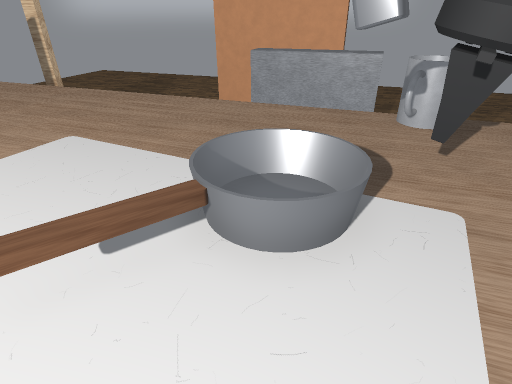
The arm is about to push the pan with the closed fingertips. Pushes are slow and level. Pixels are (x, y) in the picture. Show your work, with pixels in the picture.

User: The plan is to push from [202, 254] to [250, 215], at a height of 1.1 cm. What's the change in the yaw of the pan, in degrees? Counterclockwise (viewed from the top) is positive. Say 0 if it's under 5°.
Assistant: Center of mass: [270, 192]
Looking along the push, its line passes 0.1 cm left of the center of mass.
That leaves almost no lever to turn it.
Answer: 0
